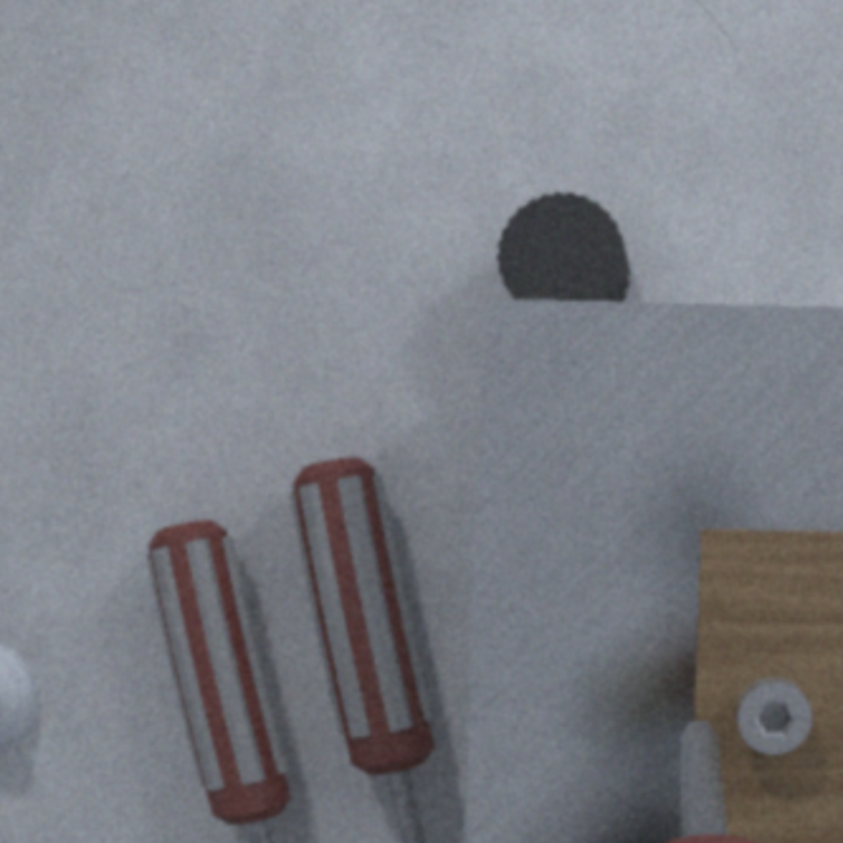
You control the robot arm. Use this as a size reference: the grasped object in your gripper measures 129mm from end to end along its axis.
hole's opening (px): (775, 718)
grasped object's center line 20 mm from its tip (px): (701, 783)
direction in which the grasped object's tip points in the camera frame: [0.03, 0.04, 1.00]
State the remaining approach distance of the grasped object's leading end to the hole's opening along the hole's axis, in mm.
Can't tell exactly when looking along the axis: about 10 to 30 mm. A side view would help.
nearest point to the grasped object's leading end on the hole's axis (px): (785, 746)
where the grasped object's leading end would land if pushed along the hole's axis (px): (698, 708)
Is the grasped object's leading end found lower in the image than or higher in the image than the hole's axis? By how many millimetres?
higher, 1.8 mm
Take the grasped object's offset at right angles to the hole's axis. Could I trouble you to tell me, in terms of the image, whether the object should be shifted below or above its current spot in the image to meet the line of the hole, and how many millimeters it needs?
Below, 1.8 mm
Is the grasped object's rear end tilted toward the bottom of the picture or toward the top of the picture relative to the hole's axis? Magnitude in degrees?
down, 8.0°
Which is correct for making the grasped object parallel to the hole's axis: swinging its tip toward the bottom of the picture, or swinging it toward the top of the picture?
down
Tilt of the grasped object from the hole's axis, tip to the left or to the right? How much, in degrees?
left, 1.2°
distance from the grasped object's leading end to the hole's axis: 12.9 mm
